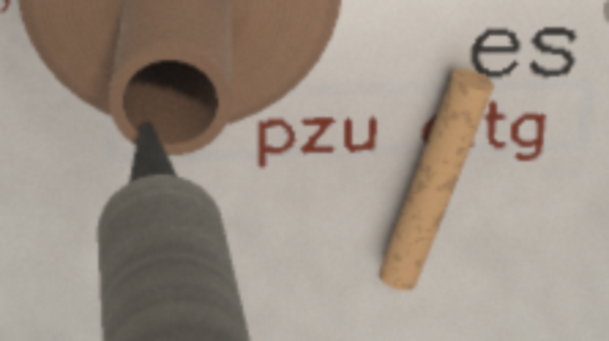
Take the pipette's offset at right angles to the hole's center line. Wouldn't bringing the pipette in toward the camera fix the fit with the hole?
Yes
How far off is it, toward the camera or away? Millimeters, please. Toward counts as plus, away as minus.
-4 mm
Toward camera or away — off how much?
4 mm away from the camera.
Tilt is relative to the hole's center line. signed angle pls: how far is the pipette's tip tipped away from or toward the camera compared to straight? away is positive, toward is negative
+6°
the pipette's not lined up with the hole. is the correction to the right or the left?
to the right
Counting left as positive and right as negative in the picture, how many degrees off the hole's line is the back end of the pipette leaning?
-5°
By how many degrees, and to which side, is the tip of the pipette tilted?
5° to the left
